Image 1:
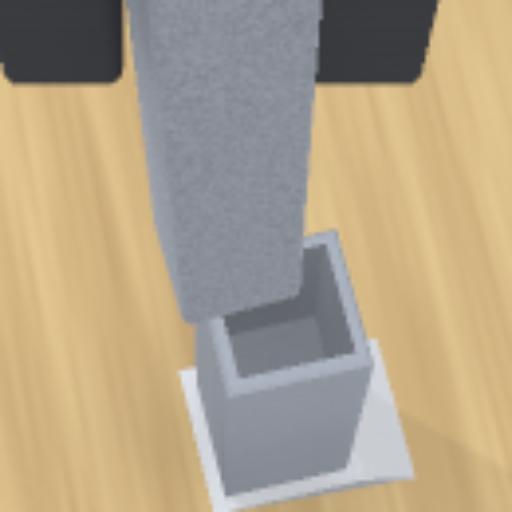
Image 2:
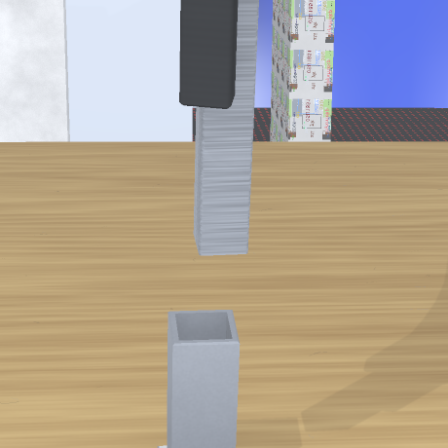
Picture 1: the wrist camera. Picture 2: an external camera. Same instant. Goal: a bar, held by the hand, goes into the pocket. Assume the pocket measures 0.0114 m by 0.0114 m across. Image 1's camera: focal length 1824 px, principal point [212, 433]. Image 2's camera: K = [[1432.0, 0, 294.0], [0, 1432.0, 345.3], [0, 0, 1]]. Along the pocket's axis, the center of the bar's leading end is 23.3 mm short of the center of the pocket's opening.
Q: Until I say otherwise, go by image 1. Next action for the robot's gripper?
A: Turn the bar 2 degrees clockwise, as seen from its tail end. Shift the bar 5.3 mm right and 4.2 mm away from the camera. Then slide it straight in.

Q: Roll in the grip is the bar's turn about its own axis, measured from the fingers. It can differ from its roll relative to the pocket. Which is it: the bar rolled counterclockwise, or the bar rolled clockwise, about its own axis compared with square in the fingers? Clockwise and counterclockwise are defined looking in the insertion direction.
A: Counterclockwise
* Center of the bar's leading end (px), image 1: [226, 255]
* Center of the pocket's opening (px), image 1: [282, 310]
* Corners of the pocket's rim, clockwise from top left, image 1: [210, 269], [326, 243], [355, 352], [238, 379]
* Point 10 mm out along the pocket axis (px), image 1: [287, 271]
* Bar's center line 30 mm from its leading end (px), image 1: [221, 86]
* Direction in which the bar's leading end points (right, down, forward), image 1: [0.02, 0.28, 0.96]
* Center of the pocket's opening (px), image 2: [203, 326]
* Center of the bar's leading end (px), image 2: [220, 243]
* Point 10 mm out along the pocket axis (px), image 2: [204, 285]
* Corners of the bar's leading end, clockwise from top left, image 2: [193, 232], [241, 230], [248, 253], [199, 255]
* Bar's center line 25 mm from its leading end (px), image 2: [224, 129]
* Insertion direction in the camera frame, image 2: [-0.05, 0.85, 0.52]
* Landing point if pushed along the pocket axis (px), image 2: [217, 340]
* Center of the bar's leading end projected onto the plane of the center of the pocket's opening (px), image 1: [224, 348]

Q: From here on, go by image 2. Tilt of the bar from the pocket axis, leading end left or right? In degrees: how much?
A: 0 degrees
